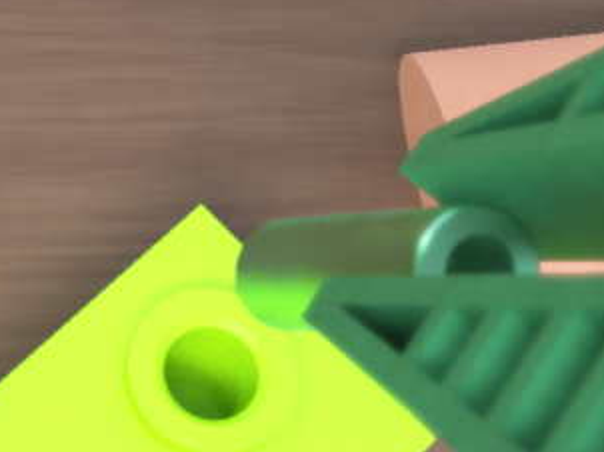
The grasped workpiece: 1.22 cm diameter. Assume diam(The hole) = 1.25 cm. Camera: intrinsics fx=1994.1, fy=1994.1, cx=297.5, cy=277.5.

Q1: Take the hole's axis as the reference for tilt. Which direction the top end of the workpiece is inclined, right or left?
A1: It is inclined to the right.
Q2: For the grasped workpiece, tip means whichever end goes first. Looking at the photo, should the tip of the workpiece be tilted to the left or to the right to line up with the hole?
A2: To the right.
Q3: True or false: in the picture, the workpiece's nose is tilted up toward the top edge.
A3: True
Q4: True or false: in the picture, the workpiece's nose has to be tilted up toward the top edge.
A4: False
